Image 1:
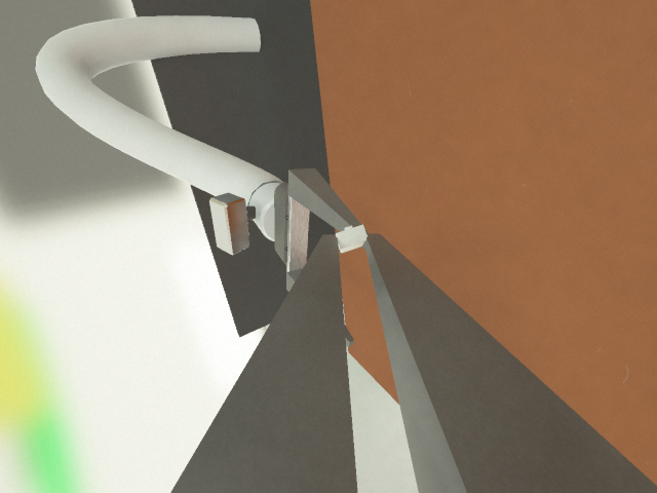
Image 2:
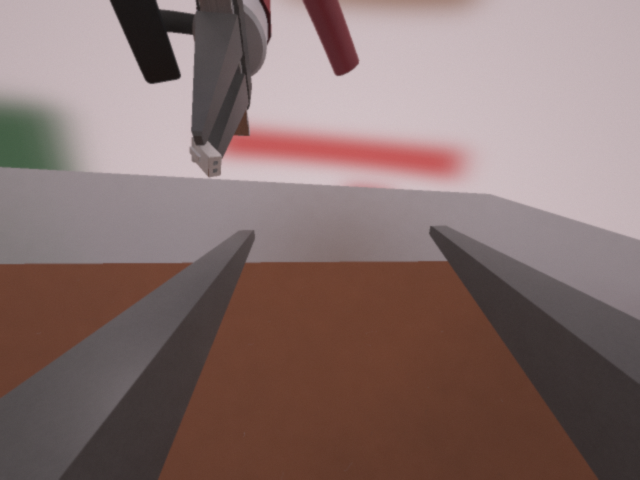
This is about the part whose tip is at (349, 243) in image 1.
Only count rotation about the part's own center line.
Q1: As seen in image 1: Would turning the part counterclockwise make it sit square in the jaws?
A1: No
